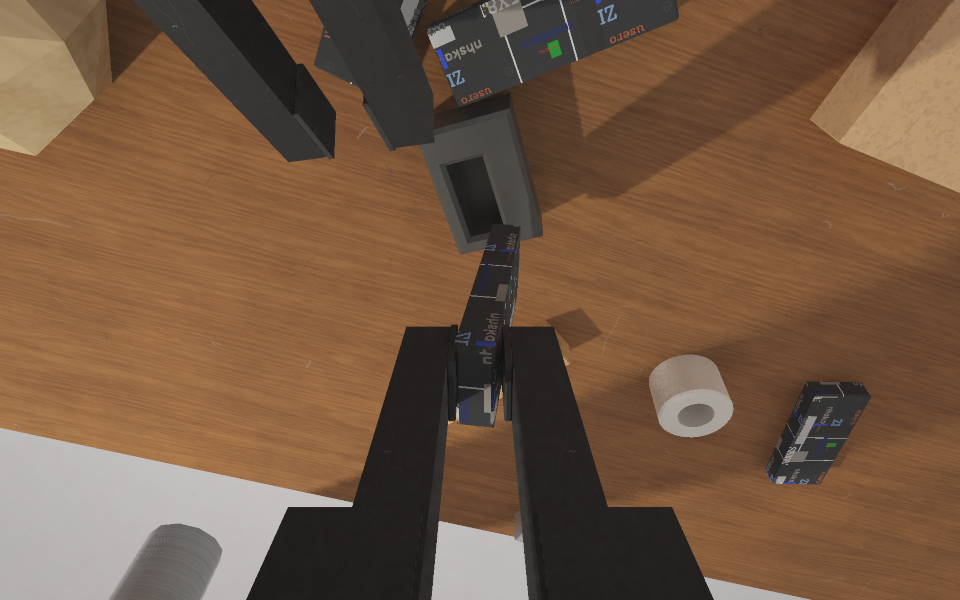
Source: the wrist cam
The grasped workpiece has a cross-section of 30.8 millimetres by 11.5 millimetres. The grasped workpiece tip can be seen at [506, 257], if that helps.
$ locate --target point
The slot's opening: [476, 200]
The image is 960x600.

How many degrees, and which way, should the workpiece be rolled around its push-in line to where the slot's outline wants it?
16° counterclockwise.
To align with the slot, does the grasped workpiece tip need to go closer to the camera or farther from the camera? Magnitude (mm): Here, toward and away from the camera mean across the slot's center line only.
closer, 18.6 mm
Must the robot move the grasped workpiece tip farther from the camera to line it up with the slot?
no
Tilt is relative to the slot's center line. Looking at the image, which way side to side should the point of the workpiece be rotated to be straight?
Left
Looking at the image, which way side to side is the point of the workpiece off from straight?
Right
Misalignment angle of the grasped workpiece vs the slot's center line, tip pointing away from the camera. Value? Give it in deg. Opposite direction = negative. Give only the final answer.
6
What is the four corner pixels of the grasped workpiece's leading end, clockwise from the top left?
[495, 225], [518, 226], [516, 287], [494, 285]
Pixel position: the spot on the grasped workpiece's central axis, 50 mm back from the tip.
[490, 320]
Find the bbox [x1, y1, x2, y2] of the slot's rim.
[445, 157, 504, 239]
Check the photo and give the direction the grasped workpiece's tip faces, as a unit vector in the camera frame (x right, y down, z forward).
[0.15, -0.51, 0.85]
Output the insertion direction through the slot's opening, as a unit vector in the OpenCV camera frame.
[0.05, -0.61, 0.79]
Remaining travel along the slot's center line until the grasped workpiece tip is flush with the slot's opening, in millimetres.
13.9 mm
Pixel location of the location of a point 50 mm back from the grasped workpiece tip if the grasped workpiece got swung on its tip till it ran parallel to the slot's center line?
[504, 334]
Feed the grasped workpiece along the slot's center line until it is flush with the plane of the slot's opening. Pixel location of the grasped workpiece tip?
[506, 240]
